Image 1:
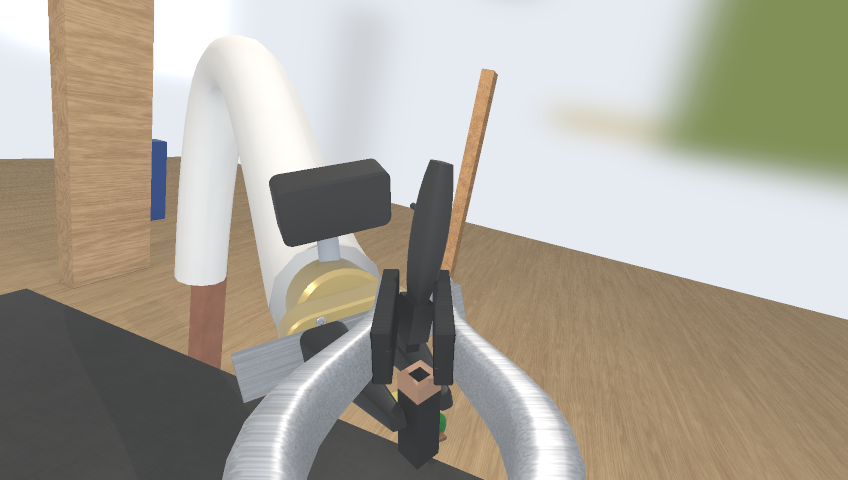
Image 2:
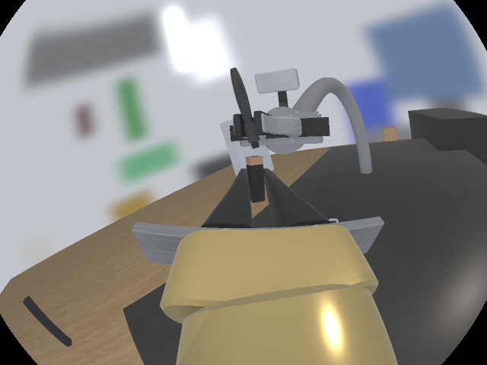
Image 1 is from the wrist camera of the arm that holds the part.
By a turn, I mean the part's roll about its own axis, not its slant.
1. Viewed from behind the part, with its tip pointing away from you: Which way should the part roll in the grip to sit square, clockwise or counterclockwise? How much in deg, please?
Clockwise, 30°

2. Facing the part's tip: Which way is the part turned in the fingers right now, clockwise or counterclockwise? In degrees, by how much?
Clockwise, 30°

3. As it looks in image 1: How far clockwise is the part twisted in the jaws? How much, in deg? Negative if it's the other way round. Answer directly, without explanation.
-30
